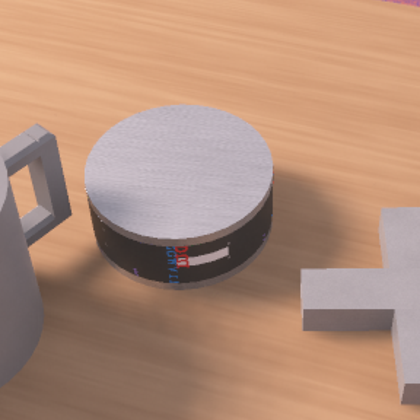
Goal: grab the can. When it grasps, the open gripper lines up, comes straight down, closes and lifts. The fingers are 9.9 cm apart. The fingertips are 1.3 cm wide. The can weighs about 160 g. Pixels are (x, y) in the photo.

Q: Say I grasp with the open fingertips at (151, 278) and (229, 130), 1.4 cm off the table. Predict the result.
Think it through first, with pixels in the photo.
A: Way in: clear.
The fingers overlap it by 2.1 cm from their tips.
Width at the pads: 8.4 cm
Once gripped, the pads press on it head-on.
Weight: about 160 g
Center of mass: (181, 193), 0.6 cm horizontally from the middle of where it's gripped
The pads can hold that.
Answer: It's held firmly, and lifts cleanly.
